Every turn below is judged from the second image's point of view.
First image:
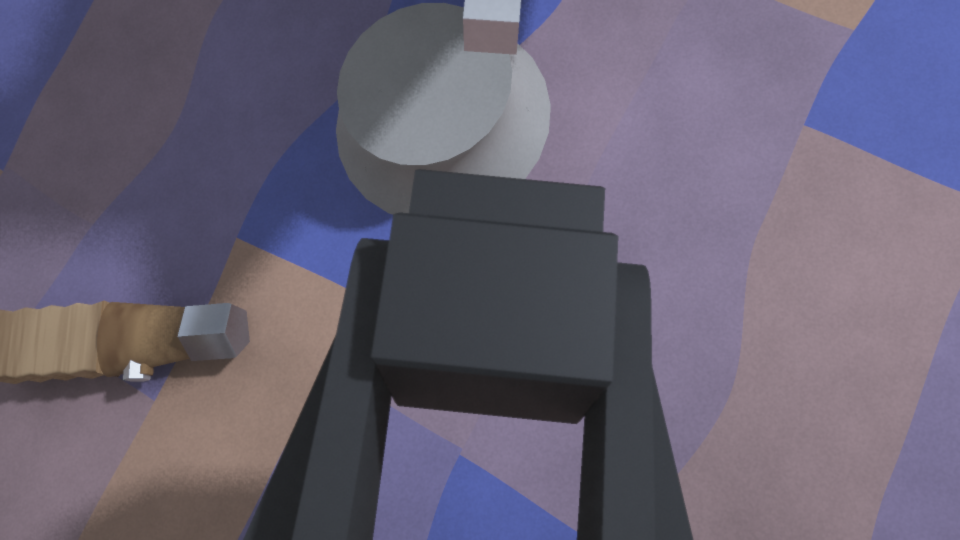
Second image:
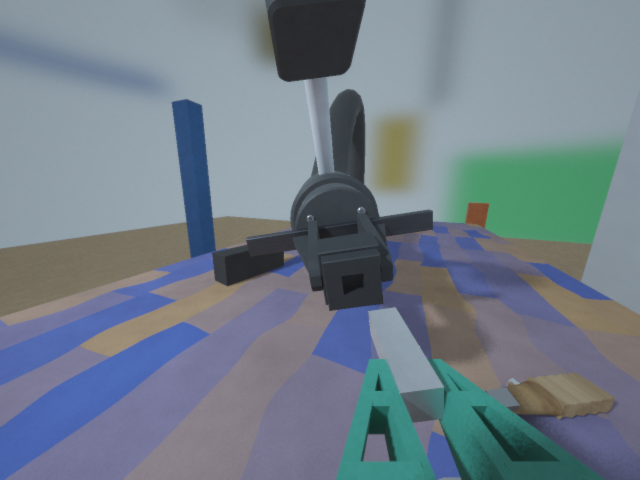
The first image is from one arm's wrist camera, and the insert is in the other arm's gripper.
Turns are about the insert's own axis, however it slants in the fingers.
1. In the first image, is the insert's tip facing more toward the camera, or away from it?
Toward
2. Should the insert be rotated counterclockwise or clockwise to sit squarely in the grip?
Clockwise
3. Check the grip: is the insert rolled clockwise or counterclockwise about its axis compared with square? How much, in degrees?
9° counterclockwise
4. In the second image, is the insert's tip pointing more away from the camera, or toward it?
Away
